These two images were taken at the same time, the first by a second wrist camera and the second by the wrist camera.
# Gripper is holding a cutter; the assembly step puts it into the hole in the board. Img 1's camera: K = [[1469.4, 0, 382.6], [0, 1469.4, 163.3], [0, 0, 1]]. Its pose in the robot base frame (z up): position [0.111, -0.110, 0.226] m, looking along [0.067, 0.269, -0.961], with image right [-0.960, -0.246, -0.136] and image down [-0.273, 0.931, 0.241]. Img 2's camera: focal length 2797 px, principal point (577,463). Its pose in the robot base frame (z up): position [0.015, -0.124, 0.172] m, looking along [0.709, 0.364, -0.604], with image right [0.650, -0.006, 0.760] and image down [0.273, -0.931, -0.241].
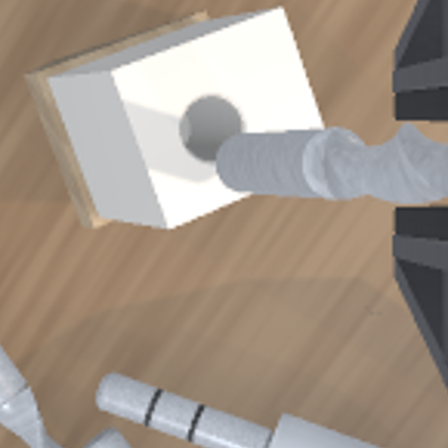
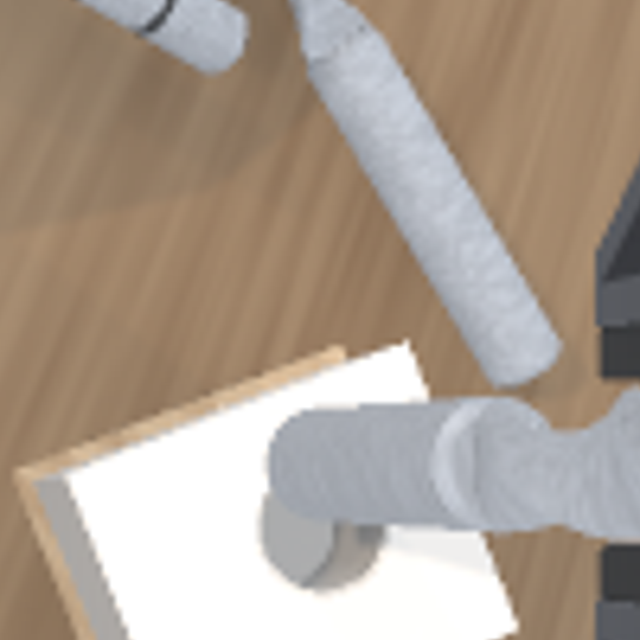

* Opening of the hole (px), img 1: (213,128)
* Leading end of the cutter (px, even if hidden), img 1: (242,163)
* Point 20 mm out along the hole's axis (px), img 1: (273,128)
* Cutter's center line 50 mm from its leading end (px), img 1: (381,163)
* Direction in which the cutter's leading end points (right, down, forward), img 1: [-0.37, 0.00, 0.93]
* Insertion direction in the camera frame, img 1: [-0.47, -0.02, 0.88]
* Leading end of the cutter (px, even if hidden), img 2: (317,464)
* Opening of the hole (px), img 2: (323,529)
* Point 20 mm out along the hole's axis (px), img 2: (376,530)
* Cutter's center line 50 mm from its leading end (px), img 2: (583,464)
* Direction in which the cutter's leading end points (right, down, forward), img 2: [-0.37, 0.00, 0.93]
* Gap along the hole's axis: 6.6 mm
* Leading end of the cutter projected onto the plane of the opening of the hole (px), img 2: (302,466)
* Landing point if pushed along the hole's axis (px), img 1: (224,162)
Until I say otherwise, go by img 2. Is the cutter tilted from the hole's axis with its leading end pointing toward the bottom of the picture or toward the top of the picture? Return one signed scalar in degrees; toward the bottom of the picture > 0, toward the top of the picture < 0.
-1
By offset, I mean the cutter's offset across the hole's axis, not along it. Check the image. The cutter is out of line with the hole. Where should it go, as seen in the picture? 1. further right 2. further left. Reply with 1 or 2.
1
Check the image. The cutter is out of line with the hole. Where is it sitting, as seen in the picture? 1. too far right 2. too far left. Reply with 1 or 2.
2
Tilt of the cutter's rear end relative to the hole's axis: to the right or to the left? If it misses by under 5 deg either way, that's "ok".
Right
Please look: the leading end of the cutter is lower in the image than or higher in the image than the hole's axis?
Higher
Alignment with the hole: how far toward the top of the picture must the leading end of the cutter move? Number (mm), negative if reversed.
-4.6
